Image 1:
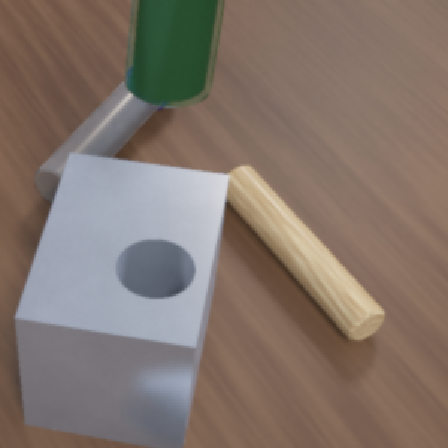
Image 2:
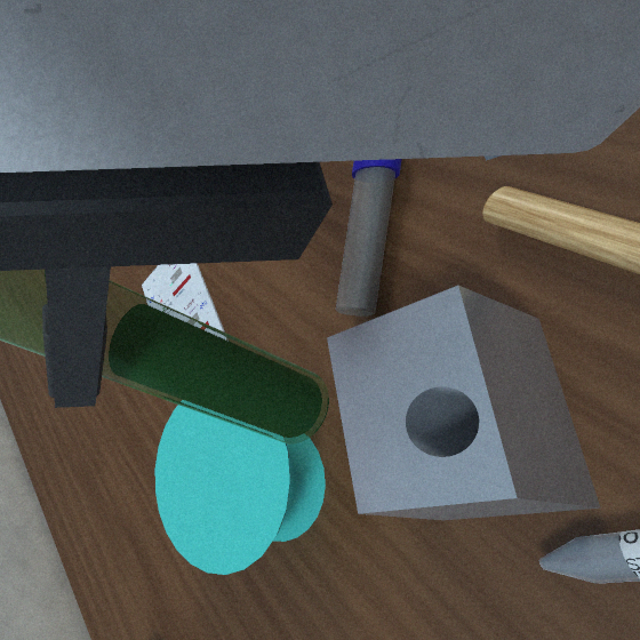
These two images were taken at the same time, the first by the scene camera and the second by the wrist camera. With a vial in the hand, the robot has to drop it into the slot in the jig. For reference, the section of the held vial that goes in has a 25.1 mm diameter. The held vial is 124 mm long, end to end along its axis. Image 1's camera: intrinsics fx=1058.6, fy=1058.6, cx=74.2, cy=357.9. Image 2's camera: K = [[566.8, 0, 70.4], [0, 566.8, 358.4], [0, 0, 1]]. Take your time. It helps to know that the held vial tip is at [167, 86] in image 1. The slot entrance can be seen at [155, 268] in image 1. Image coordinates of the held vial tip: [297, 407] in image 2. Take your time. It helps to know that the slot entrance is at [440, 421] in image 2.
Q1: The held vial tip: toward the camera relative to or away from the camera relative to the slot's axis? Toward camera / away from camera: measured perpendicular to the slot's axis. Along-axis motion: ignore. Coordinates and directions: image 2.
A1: toward
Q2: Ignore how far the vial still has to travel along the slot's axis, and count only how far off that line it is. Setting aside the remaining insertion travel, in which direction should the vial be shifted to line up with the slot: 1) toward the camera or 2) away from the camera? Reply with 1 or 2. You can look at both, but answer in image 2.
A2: 2
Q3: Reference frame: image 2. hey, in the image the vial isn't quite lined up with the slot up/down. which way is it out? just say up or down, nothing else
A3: down
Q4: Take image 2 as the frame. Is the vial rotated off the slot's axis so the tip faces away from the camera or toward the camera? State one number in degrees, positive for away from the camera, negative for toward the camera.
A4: -1.7
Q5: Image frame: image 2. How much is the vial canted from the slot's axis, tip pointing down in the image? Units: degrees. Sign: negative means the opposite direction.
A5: 8.1
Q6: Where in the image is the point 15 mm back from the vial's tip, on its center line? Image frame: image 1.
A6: [173, 38]
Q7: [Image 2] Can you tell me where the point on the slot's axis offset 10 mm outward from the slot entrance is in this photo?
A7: [425, 418]
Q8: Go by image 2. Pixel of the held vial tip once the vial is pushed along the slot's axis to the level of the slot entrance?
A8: [445, 436]
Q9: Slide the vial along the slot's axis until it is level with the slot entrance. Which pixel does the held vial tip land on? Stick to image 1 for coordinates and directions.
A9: [154, 281]
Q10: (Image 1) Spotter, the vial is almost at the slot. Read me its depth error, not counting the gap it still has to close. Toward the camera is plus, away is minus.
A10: +6.1 mm
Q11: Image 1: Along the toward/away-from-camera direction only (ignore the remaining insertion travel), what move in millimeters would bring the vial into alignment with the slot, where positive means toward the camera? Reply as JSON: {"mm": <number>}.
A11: {"mm": -6.1}
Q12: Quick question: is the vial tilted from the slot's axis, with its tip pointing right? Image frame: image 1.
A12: no
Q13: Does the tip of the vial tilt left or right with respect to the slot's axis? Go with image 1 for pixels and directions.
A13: left
